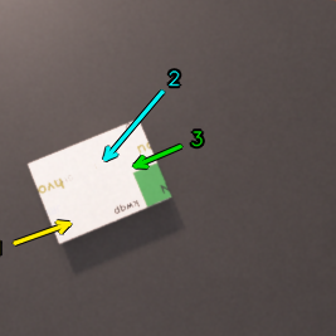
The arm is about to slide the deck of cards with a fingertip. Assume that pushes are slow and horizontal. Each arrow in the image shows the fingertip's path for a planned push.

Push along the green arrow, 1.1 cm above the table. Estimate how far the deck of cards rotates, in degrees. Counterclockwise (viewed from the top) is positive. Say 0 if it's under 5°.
0

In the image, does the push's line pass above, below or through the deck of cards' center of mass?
Through it

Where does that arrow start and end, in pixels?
From [180, 146] to [135, 165]
